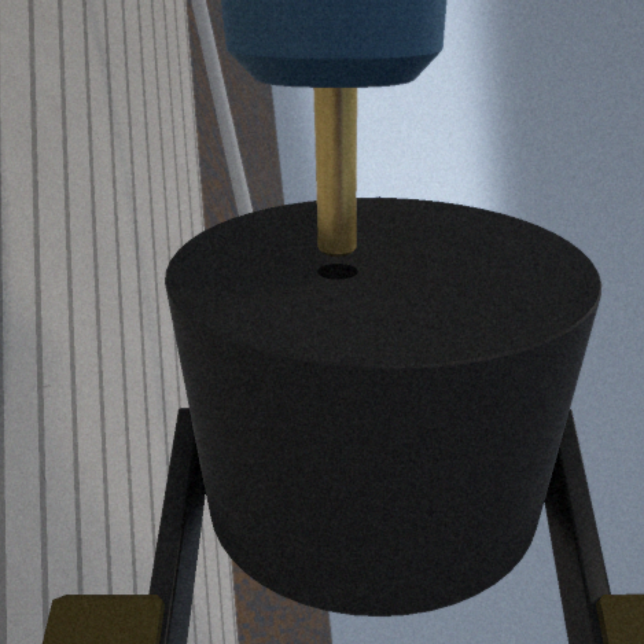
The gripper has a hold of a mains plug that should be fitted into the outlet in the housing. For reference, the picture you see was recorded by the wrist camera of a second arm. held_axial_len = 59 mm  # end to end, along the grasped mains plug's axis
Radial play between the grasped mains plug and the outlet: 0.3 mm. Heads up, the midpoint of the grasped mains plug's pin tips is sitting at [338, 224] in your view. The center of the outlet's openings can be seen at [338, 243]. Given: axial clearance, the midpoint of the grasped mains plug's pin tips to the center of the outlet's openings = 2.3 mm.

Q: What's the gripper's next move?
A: It's lined up and straight, so guide it straight in.
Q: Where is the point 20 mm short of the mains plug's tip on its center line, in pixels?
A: [336, 30]
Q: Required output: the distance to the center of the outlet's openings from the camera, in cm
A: 8.8 cm
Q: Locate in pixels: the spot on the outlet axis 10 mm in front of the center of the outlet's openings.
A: [337, 158]
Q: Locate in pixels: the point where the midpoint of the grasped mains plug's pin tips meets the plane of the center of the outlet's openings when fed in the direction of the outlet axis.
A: [338, 243]
